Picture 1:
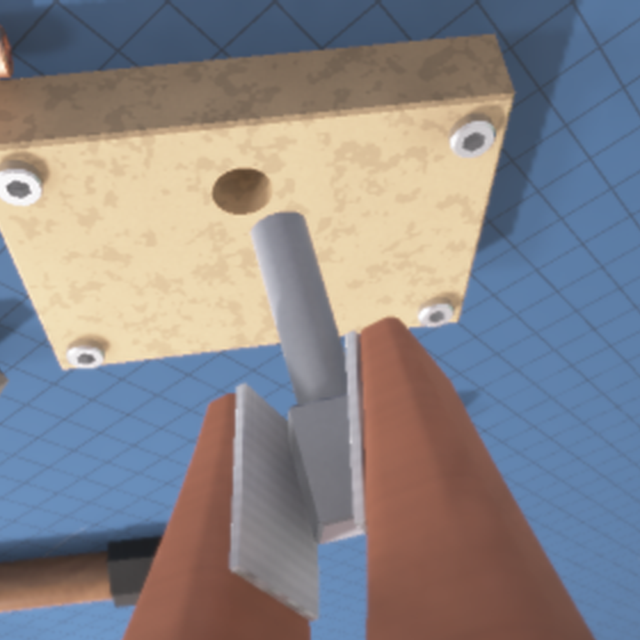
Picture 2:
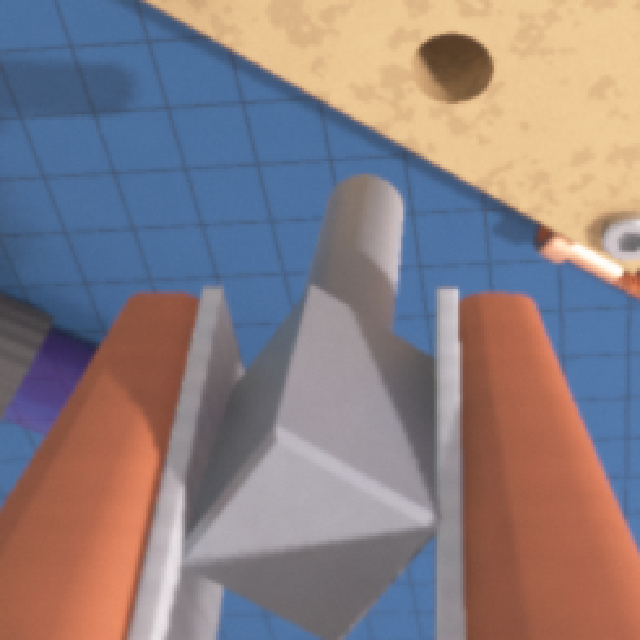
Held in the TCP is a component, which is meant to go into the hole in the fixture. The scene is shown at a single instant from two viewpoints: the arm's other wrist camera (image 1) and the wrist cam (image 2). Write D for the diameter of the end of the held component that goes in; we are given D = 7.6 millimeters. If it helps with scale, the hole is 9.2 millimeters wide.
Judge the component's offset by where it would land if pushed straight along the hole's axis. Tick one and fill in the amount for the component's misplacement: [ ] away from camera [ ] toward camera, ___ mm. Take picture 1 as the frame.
Toward camera, 10 mm
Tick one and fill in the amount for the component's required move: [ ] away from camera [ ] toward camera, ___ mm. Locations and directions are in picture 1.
Away from camera, 10 mm
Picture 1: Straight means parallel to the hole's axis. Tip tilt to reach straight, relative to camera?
11.9° away from the camera.
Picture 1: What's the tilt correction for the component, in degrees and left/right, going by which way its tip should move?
5.6° right
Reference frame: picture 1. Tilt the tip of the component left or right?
Right
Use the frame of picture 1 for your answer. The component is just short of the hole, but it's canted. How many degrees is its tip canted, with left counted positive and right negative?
+5.6°
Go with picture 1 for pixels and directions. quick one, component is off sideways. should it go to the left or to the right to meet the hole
to the left
